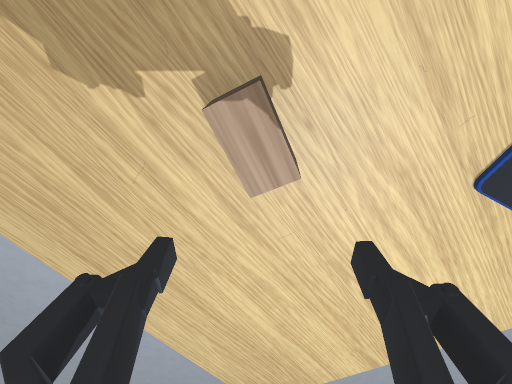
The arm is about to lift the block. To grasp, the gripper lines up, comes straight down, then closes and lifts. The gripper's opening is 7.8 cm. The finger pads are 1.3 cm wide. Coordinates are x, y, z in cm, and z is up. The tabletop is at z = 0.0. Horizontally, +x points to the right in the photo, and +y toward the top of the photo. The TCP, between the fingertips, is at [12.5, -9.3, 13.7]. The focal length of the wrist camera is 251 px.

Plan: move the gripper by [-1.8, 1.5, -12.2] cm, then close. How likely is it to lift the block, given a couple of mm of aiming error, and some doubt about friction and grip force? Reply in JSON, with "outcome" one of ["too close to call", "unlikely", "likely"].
{"outcome": "too close to call"}

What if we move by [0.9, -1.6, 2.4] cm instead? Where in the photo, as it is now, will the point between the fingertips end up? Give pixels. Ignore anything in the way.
[286, 326]

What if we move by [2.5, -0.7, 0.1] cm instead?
[318, 264]
